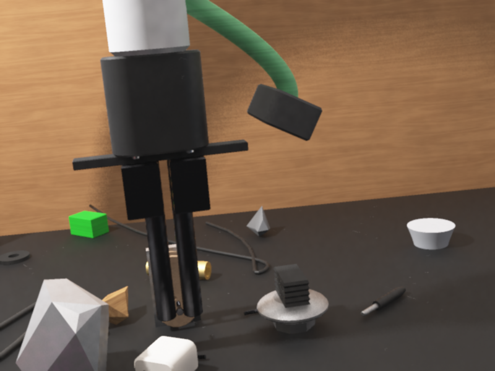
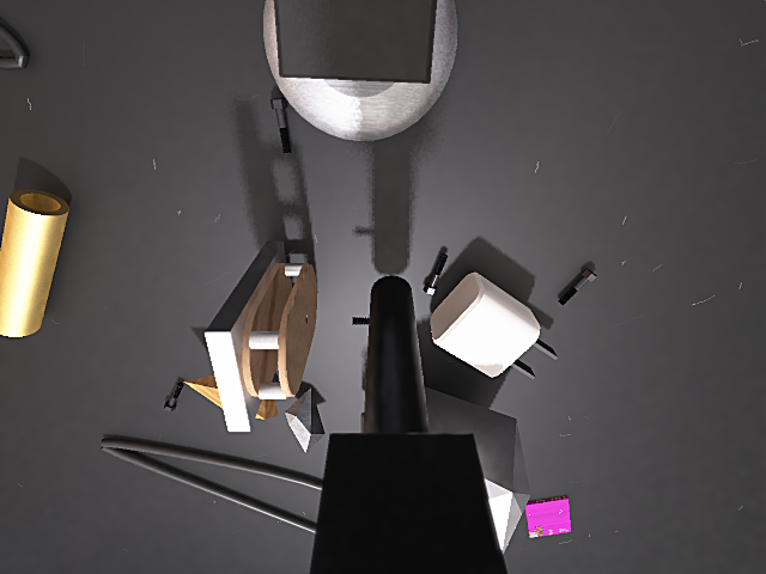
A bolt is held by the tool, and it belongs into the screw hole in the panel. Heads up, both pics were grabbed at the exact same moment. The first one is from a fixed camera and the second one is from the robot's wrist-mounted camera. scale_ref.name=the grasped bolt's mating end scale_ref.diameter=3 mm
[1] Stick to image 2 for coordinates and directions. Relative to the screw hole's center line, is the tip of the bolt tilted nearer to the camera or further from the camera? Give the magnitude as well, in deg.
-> Unclear from this view: somewhere between 23° nearer and 10° further. A closer look or another angle would help.
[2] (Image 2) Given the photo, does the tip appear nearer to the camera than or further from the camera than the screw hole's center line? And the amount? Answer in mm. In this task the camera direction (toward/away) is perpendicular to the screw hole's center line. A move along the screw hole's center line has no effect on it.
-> 3.5 mm nearer
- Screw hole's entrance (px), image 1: (174,298)
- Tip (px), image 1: (178,302)
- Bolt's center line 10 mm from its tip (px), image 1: (179,308)
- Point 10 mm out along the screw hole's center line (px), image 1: (175,303)
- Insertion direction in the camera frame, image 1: [-0.19, -0.22, 0.96]
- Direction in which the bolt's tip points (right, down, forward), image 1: [-0.19, -0.21, 0.96]
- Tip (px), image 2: (352,320)
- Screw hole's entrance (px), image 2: (306,319)
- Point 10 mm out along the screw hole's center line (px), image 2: (335,319)
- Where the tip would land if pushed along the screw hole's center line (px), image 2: (304,320)
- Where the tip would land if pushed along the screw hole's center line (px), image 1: (176,293)
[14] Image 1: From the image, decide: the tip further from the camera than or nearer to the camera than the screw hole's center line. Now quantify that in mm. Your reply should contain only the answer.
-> 3.0 mm nearer
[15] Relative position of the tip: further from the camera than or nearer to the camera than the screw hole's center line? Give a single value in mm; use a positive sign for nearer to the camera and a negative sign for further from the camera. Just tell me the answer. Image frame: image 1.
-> 3.0
